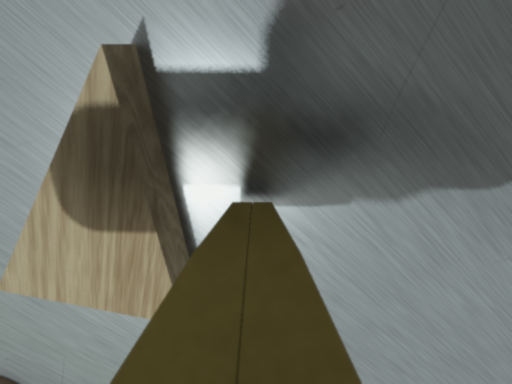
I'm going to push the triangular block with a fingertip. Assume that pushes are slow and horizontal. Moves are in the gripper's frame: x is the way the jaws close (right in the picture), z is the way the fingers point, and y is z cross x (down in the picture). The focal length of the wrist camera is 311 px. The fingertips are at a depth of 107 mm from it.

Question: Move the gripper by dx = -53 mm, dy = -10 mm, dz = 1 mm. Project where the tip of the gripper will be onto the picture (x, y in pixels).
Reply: [92, 180]

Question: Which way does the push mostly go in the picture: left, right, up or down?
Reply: left

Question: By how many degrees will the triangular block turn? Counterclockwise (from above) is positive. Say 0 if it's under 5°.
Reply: 24
